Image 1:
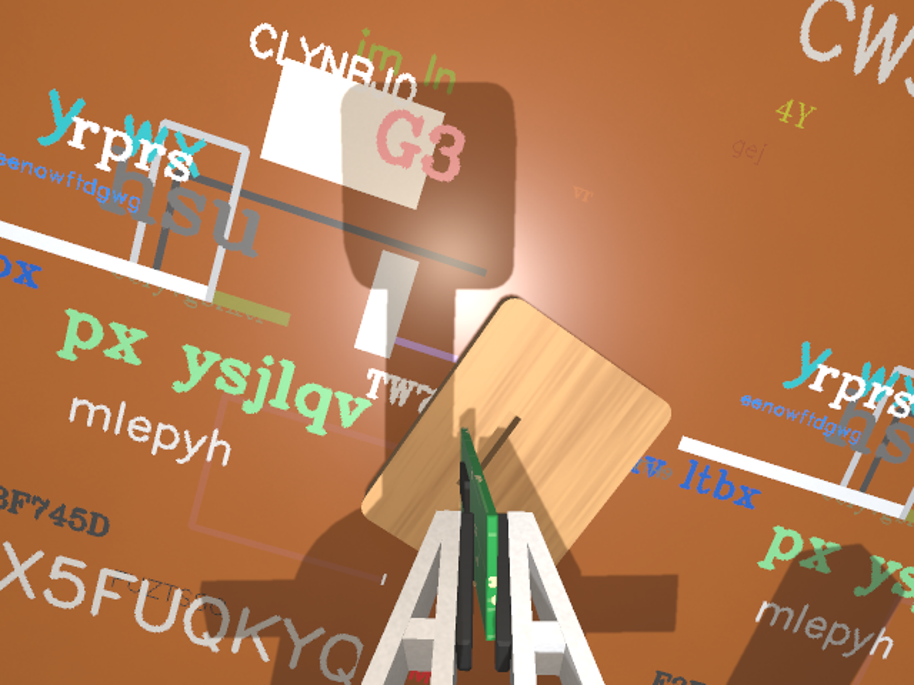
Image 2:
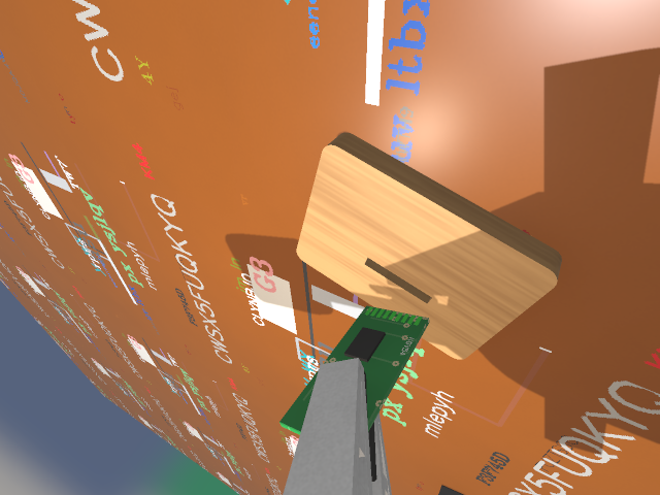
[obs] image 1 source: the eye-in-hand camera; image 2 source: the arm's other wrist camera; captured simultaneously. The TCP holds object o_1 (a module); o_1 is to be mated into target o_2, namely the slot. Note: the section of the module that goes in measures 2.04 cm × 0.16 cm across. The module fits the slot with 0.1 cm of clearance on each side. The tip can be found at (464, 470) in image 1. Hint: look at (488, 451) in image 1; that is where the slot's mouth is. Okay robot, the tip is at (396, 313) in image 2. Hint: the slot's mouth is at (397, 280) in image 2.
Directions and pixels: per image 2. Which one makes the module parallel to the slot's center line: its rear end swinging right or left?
right

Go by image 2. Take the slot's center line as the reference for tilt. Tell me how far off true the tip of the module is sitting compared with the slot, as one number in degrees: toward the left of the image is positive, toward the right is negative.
-3°

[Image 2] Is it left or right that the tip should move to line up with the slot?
left

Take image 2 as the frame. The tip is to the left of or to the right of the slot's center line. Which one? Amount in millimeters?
right, 4.8 mm

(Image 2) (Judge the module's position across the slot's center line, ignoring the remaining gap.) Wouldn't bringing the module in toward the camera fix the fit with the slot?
Yes

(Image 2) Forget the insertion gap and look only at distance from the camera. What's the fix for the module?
Move it toward the camera.

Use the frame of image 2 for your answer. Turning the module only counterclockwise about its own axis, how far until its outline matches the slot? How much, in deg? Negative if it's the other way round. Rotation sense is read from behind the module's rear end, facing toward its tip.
-35

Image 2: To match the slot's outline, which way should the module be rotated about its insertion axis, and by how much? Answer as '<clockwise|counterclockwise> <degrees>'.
clockwise 35

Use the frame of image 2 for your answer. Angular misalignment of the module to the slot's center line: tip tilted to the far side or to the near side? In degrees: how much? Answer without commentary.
far side, 3 degrees

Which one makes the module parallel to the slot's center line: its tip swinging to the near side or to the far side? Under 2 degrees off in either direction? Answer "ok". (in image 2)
near side
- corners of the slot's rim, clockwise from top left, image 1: (509, 410), (521, 419), (468, 491), (456, 483)
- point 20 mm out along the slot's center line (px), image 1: (495, 485)
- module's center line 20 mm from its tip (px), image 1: (473, 508)
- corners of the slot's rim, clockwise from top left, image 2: (367, 257), (432, 297), (427, 303), (364, 264)
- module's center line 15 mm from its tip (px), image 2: (373, 348)
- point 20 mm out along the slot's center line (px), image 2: (368, 327)
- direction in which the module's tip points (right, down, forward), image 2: [0.53, -0.54, 0.65]
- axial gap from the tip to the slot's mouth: 7.4 mm
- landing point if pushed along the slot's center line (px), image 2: (406, 296)
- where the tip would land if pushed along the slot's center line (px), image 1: (463, 458)

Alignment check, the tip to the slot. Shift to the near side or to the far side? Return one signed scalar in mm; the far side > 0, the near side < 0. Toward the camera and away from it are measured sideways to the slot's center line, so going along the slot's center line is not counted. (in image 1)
-0.9
